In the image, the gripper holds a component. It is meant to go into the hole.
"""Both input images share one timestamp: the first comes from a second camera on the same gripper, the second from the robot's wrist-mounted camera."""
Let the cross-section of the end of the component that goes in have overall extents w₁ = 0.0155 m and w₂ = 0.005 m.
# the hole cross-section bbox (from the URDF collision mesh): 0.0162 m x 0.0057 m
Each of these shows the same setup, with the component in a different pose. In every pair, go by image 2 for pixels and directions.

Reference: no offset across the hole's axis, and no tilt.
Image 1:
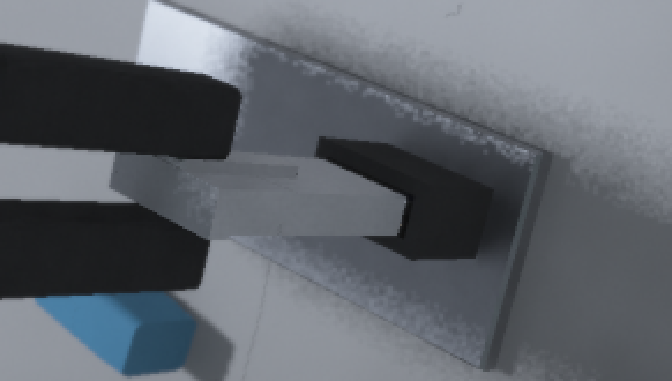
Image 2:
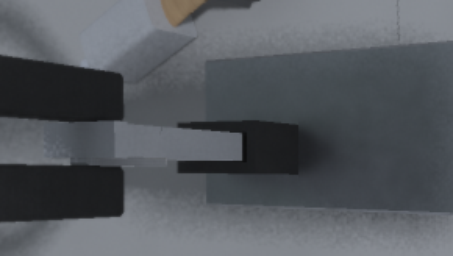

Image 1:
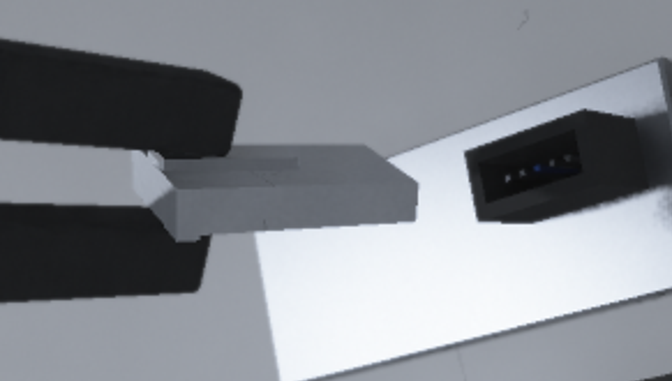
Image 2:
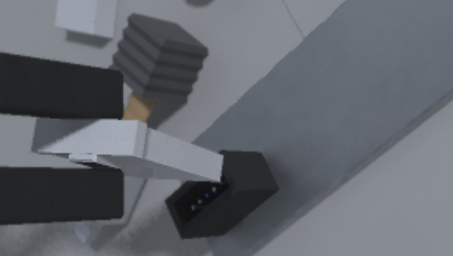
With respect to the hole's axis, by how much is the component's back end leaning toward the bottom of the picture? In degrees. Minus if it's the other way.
-10

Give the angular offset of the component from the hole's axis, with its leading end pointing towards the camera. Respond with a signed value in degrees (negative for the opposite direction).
-18

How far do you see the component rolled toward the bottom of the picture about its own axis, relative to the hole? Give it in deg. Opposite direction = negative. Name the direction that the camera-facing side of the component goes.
33

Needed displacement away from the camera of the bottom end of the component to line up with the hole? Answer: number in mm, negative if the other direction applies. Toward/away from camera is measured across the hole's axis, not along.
9.9
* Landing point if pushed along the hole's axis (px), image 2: (234, 168)
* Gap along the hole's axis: 11.8 mm
